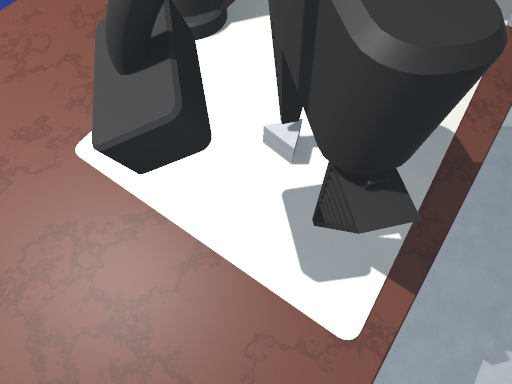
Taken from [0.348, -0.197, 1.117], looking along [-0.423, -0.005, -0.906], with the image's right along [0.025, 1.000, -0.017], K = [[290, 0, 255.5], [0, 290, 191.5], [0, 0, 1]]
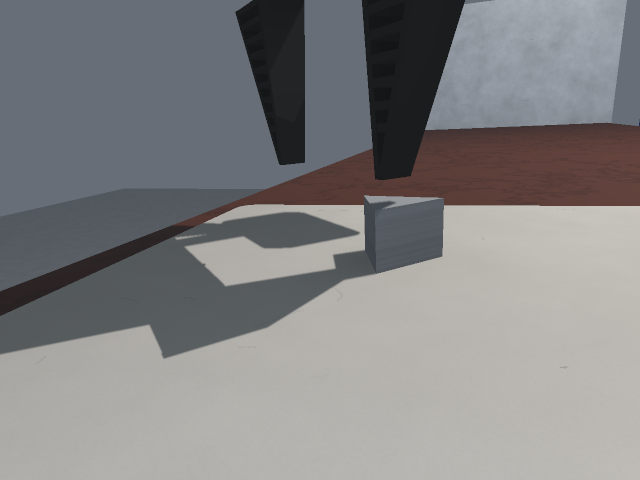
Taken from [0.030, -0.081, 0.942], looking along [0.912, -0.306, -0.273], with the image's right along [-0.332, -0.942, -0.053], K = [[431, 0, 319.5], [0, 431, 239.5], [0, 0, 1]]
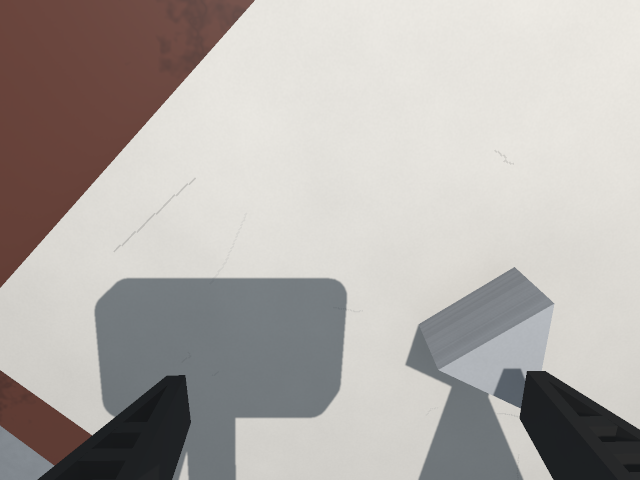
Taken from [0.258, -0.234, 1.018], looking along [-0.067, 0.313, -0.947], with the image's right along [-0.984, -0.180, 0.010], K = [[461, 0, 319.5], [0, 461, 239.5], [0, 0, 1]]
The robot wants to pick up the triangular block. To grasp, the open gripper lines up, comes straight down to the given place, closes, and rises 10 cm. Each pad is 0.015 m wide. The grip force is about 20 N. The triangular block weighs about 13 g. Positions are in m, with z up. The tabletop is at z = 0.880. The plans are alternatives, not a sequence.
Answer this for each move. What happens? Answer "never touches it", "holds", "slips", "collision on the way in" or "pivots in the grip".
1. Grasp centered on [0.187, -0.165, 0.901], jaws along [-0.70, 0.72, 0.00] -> holds
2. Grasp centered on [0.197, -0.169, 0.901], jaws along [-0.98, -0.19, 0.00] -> holds
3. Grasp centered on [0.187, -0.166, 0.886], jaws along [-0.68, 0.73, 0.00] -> holds
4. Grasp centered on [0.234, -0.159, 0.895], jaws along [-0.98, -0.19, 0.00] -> collision on the way in
